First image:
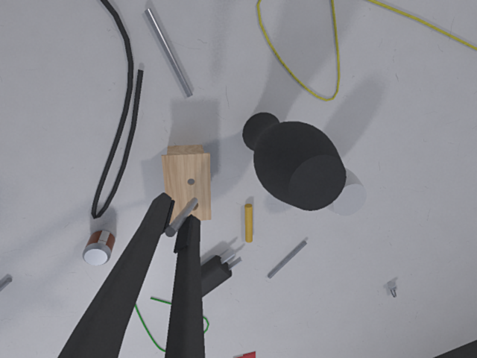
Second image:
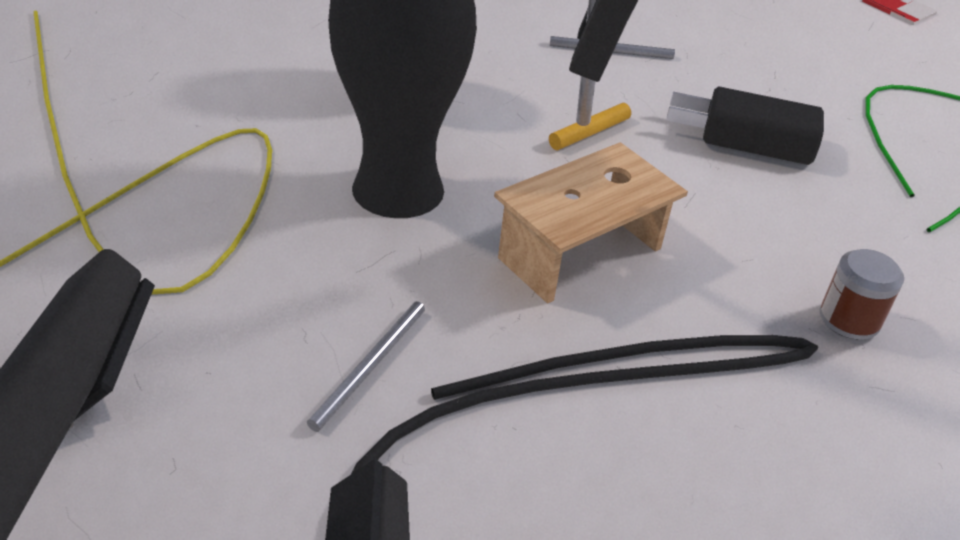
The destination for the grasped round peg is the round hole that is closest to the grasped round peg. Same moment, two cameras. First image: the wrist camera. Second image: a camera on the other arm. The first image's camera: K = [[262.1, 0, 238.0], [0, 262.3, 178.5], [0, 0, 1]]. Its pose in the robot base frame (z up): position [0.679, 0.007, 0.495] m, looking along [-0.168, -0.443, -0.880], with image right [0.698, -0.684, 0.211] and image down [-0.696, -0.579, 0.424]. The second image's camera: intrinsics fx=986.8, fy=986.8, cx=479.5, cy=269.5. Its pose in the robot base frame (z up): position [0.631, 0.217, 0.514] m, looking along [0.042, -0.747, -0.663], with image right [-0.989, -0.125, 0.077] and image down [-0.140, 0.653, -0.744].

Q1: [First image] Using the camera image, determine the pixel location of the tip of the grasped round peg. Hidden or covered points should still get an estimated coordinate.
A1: (194, 200)

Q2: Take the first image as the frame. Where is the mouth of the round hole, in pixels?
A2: (191, 181)

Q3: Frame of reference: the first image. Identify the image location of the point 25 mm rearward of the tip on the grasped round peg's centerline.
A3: (186, 210)

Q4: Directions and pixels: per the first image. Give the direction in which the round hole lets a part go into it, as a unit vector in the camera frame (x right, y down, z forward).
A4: [-0.21, -0.42, 0.88]

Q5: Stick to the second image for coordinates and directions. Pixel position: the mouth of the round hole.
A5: (572, 194)

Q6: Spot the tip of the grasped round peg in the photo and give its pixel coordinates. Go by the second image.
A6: (583, 120)

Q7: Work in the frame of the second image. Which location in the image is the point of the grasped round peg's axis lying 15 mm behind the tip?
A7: (586, 91)

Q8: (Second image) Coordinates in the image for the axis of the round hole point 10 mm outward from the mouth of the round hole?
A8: (576, 170)

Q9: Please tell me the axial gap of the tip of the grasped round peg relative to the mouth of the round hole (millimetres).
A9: 30.1

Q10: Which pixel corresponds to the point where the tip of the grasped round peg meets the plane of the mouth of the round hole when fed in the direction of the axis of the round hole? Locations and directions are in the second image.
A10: (570, 193)

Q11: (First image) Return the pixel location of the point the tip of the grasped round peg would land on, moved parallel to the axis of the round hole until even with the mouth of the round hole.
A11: (192, 181)

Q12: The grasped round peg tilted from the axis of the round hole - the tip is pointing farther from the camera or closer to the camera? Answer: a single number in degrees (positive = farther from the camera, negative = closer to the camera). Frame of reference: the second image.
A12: 21

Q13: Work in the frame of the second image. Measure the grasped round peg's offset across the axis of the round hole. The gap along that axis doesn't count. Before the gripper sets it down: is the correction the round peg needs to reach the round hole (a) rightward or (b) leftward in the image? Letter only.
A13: a

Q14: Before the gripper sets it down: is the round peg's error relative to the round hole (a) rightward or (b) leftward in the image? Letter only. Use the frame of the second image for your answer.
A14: b

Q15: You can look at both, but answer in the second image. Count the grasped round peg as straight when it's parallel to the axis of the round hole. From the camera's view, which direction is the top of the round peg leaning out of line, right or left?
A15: Left
